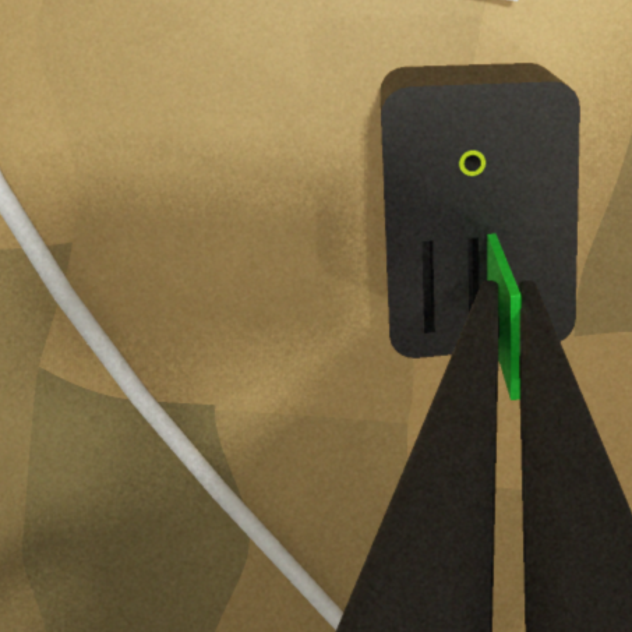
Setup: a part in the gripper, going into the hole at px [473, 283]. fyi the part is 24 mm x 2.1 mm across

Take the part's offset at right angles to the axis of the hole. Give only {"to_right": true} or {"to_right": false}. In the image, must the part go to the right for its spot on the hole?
{"to_right": false}
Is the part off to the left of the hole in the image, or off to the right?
It's off to the right.
